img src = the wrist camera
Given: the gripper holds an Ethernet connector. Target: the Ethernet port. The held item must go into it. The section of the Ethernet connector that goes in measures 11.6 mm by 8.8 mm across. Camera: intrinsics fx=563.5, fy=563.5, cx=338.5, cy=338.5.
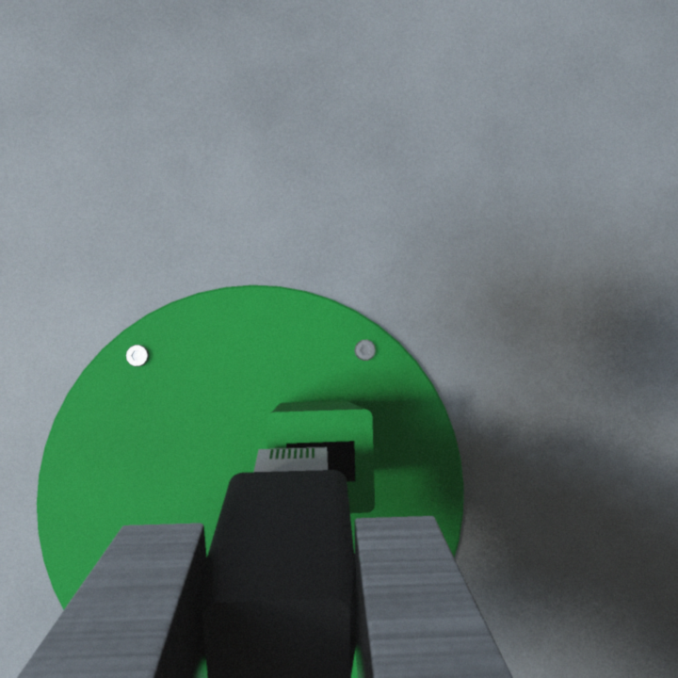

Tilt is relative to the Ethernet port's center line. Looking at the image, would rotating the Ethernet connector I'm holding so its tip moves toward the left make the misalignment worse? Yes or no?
No
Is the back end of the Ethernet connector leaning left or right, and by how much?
Left, 1.5°
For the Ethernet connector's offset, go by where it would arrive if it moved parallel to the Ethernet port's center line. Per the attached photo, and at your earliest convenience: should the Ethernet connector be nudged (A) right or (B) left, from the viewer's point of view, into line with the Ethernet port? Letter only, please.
A
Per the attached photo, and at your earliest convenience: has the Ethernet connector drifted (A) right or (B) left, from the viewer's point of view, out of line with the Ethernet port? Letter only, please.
B
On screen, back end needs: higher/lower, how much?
Higher, 19.4°
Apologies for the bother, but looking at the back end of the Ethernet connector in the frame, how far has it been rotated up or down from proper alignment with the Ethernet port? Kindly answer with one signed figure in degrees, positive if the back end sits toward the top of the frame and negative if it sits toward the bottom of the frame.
-19.4°
